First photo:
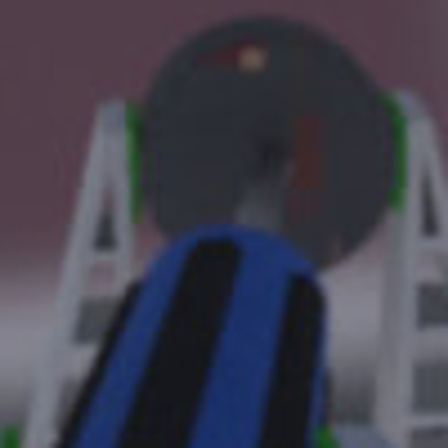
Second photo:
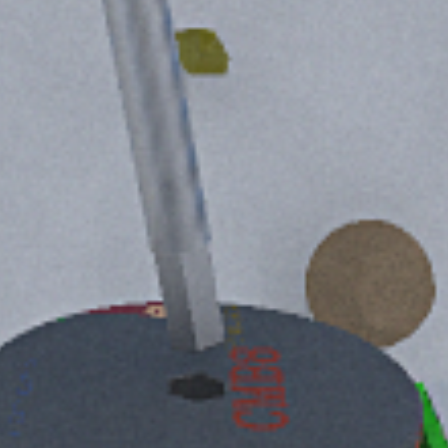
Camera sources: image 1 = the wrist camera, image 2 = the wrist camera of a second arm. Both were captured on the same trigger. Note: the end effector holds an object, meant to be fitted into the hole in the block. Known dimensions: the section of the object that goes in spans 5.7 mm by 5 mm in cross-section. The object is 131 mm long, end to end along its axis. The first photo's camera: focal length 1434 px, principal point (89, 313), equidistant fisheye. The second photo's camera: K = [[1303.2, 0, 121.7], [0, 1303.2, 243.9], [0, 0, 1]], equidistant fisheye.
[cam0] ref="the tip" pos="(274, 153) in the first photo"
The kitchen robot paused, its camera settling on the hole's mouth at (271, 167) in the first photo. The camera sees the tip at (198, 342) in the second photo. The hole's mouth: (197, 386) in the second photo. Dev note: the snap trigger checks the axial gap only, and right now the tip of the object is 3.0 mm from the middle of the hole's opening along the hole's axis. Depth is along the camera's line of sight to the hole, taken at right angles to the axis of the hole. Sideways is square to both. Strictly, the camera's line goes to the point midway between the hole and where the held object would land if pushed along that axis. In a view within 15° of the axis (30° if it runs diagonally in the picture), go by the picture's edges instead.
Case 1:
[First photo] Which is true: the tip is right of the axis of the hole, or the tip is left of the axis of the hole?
Right

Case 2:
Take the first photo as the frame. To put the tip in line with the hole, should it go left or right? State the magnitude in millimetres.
Left, 1.3 mm

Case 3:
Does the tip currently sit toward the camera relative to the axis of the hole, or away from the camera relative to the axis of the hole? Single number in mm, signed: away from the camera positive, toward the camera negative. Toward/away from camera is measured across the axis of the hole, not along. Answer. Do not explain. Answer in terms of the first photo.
-3.1

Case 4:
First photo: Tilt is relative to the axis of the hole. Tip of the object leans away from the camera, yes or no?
Yes

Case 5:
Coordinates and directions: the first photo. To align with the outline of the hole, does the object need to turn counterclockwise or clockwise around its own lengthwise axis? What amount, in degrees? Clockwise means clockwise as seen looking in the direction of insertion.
Hard to tell from this view: somewhere between 4° clockwise and 24° counterclockwise. I'd look again from closer, or from another side.
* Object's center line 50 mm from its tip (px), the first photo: (243, 271)
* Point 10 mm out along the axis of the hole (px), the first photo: (279, 188)
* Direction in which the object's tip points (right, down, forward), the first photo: [0.20, -0.40, 0.89]
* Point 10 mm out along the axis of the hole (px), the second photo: (200, 286)
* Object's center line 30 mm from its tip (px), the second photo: (141, 30)
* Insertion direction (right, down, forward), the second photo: [-0.01, 0.94, 0.34]
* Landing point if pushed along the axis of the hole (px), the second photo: (197, 371)
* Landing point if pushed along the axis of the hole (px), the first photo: (272, 147)

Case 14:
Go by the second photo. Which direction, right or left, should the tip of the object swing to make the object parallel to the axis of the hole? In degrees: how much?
Left, 11°

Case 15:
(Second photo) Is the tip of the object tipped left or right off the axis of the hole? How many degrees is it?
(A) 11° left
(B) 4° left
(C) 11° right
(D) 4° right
C
